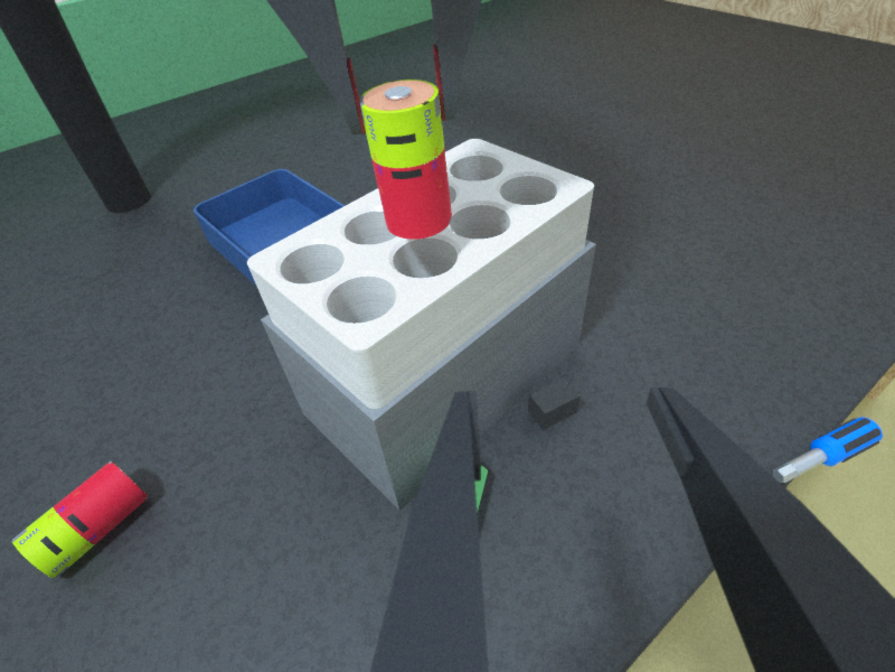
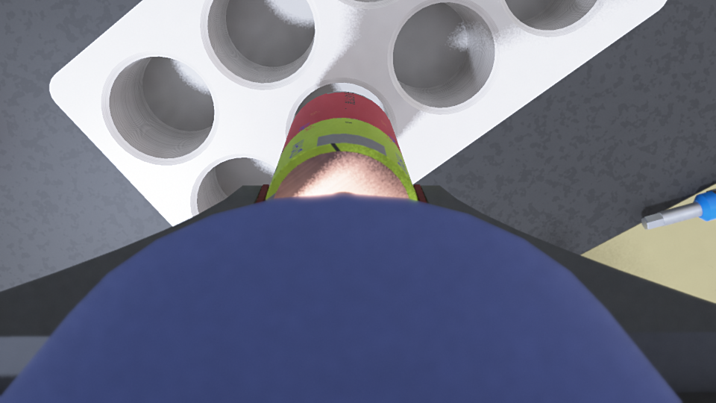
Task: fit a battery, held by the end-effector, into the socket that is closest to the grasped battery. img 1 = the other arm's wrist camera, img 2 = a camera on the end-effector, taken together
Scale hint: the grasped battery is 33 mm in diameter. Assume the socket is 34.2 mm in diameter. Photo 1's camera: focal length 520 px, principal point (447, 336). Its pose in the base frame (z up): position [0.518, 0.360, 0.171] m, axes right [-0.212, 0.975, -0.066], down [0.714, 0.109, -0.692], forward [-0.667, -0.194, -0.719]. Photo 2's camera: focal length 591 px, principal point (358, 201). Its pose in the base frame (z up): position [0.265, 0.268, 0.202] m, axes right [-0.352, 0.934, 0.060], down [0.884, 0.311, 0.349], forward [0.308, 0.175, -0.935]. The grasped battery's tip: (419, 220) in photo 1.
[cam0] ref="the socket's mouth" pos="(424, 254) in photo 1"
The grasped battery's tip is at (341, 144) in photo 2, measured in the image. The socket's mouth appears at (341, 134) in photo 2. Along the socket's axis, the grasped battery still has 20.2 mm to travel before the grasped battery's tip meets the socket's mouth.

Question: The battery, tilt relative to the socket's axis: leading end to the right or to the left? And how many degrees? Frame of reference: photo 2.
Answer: right, 2°

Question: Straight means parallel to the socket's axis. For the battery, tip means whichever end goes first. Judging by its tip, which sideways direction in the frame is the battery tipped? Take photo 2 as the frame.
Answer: Right

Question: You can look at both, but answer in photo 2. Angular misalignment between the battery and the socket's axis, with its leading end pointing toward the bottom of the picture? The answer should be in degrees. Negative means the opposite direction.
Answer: 0

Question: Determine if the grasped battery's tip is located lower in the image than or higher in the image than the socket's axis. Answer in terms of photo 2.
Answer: higher

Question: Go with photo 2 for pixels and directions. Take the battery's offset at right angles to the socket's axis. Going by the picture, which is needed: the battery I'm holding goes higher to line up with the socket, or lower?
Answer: lower
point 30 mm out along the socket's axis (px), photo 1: (418, 204)
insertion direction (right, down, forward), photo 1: [0.07, 0.69, 0.72]
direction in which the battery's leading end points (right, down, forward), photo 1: [0.10, 0.69, 0.72]
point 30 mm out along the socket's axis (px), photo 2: (345, 159)
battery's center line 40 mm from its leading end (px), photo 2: (341, 187)
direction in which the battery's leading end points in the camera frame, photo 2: [-0.03, -0.35, 0.94]
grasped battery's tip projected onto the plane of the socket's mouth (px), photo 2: (339, 129)
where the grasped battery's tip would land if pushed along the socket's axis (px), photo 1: (423, 252)
